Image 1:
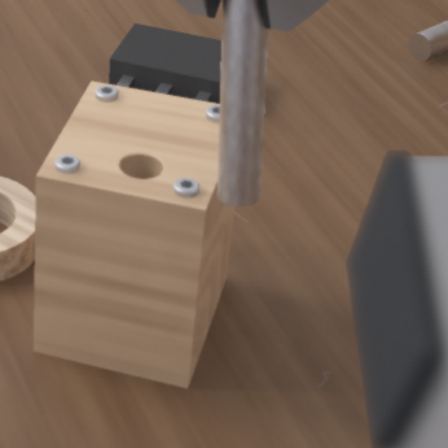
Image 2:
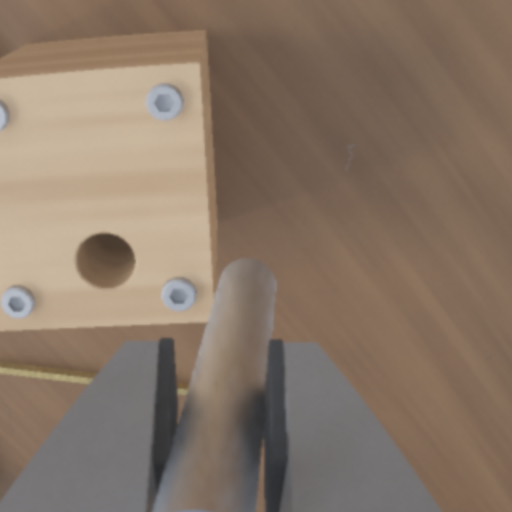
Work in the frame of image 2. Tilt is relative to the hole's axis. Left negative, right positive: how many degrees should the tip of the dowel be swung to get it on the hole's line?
-5°
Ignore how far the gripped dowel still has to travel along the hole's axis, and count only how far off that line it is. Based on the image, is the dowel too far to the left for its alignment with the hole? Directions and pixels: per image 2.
No
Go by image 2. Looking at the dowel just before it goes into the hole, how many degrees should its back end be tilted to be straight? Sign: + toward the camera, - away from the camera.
-4°
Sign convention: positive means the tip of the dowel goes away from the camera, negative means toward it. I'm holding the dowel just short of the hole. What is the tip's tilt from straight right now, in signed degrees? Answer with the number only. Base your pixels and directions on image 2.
4
